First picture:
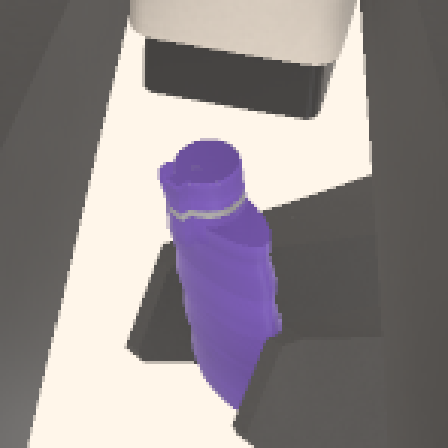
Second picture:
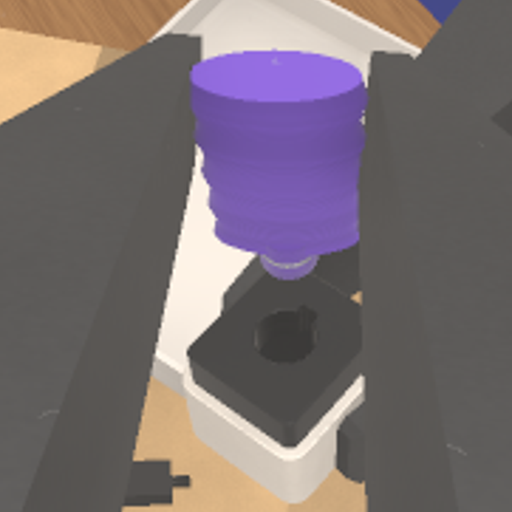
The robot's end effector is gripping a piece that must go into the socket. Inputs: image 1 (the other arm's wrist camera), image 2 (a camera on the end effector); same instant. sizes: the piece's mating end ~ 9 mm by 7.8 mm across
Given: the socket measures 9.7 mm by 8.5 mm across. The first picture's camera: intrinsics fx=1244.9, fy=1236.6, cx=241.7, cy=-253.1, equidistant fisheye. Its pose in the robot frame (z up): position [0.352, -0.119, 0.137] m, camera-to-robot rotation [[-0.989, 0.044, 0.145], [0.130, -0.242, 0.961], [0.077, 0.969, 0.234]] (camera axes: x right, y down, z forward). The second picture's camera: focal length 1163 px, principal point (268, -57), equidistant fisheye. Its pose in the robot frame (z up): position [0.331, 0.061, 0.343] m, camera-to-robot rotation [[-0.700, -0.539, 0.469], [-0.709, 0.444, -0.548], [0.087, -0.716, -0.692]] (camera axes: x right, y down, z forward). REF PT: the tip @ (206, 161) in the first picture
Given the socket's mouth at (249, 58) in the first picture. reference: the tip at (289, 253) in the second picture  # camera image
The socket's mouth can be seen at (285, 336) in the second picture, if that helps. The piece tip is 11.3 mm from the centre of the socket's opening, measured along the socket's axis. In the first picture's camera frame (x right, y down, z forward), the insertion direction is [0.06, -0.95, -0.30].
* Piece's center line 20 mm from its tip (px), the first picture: (224, 278)
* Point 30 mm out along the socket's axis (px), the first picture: (234, 261)
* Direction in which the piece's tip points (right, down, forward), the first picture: [-0.09, -0.91, -0.40]
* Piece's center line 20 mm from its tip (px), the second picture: (283, 184)
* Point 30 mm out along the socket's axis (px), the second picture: (275, 204)
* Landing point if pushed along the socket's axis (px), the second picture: (292, 299)
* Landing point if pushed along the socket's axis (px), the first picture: (211, 77)

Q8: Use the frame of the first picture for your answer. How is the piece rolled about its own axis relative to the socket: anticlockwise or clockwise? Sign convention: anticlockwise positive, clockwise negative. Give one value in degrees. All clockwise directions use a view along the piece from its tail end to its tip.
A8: 36

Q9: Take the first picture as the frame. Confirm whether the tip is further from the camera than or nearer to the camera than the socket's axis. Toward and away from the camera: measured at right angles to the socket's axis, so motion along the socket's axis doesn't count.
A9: Nearer

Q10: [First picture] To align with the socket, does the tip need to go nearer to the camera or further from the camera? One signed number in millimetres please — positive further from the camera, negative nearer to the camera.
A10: 4.5

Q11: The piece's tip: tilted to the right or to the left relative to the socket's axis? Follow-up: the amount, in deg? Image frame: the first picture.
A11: 9 degrees left

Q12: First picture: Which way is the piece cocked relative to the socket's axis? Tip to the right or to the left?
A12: Left

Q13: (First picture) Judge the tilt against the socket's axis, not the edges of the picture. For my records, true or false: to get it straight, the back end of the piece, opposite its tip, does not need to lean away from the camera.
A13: True

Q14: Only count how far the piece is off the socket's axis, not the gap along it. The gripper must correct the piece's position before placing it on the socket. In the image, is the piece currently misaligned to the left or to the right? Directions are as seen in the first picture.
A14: To the left

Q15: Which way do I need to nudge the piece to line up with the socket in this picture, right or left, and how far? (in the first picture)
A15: Right, 4.0 mm

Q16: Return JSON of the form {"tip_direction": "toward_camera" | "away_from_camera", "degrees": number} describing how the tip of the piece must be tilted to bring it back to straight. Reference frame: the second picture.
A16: {"tip_direction": "toward_camera", "degrees": 11}
